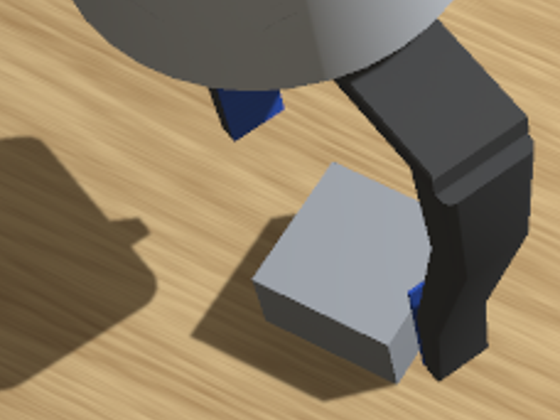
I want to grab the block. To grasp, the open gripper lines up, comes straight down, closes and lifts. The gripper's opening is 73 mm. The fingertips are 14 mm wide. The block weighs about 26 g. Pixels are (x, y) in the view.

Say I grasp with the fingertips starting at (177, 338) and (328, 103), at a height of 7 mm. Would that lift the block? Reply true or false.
false
